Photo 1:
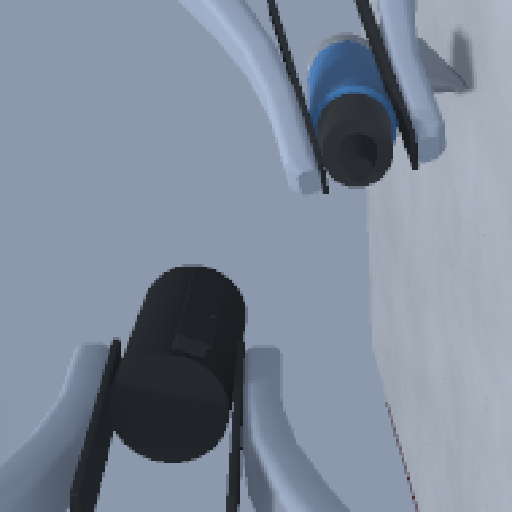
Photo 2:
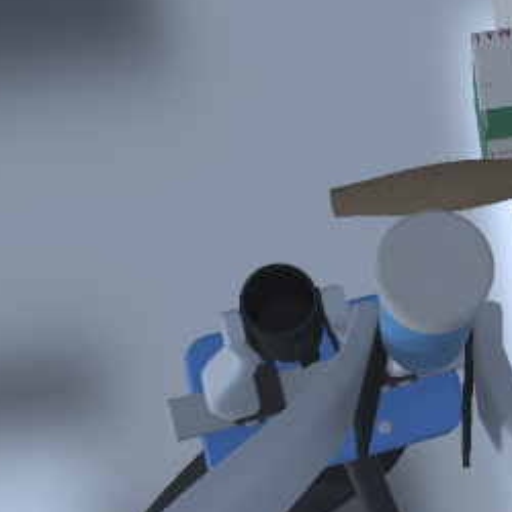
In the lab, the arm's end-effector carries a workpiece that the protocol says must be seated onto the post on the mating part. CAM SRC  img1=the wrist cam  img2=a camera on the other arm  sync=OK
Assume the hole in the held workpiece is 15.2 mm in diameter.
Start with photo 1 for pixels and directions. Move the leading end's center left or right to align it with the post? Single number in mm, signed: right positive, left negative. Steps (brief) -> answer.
Leading end at (194, 313), post at (360, 169)
Gap along the axis ≈ 12.3 mm
Pushed straight on, it lands at (199, 285)
Its miss has a component of 156.2 px left
Scale that way ≈ 5.95 px/mm
Offset = 156.2 / 5.95 = 26.3 mm
=> 26.3
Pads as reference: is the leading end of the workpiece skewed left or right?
right
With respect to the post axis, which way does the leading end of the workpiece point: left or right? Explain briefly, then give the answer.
Leading end at (194, 313)
30 mm back along its center line: (172, 395)
If it were straight, that would be at (179, 396)
The difference has a component of 7.5 px left
At about 7.04 px/mm, that's 7.5 / 7.04 = 1.1 mm
Its back end leans asin(1.1 / 30) = 2° that way, so its leading end points right
=> right
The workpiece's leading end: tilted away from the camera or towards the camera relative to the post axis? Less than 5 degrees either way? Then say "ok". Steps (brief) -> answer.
Leading end at (194, 313)
30 mm back along its center line: (172, 395)
If it were straight, that would be at (179, 396)
The difference has a component of 0.3 px towards the camera
At about 6.28 px/mm, that's 0.3 / 6.28 = 0.0 mm
Its back end leans asin(0.0 / 30) = 0° that way
=> ok
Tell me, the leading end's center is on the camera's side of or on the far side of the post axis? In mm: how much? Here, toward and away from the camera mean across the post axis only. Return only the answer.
far side, 21.3 mm
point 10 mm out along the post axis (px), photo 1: (363, 188)
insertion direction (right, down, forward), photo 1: [0.03, -0.44, 0.90]
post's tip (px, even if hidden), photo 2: (420, 351)
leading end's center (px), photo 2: (278, 299)
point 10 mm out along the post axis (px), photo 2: (419, 359)
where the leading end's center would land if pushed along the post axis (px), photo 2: (272, 287)
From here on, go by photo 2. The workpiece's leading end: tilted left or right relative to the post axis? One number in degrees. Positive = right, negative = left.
2
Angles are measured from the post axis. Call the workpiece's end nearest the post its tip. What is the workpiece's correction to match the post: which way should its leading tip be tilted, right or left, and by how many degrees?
Left, 2 degrees
